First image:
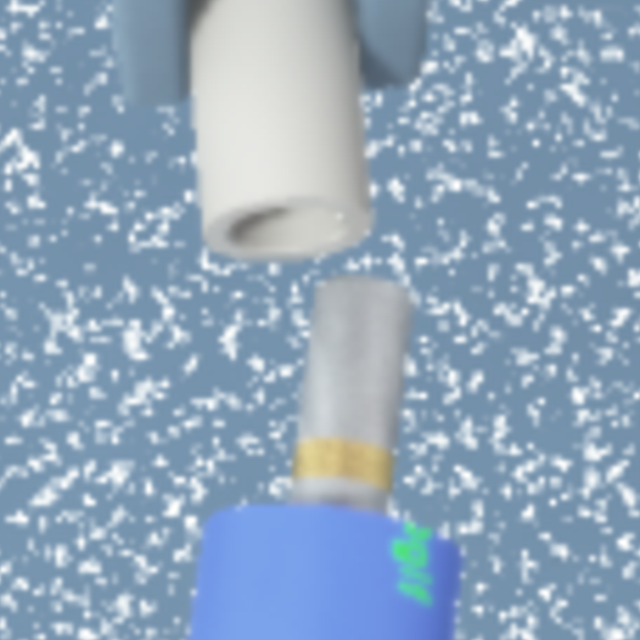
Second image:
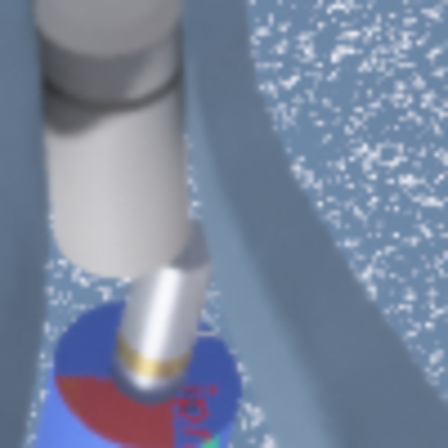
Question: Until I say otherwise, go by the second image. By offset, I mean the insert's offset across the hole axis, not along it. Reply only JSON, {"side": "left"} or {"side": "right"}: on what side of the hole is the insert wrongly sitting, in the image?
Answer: {"side": "right"}
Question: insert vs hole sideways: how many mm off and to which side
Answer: 4 mm, right
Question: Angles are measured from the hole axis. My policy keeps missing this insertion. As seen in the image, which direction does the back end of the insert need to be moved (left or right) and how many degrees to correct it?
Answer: Right, 11.4 degrees
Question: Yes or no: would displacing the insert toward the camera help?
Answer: Yes
